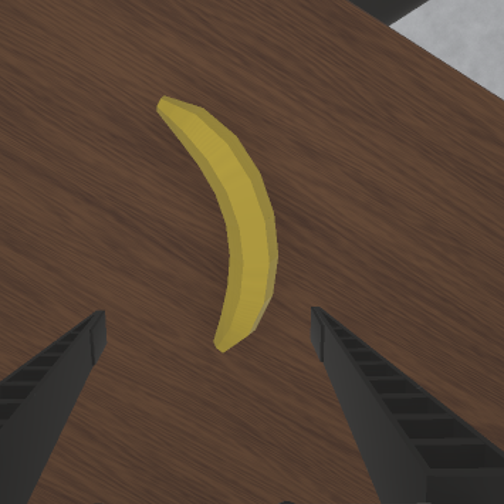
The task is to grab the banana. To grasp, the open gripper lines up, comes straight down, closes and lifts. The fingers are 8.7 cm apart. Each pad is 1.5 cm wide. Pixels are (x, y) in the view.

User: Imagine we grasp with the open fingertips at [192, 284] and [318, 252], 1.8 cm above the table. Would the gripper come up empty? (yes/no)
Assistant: yes
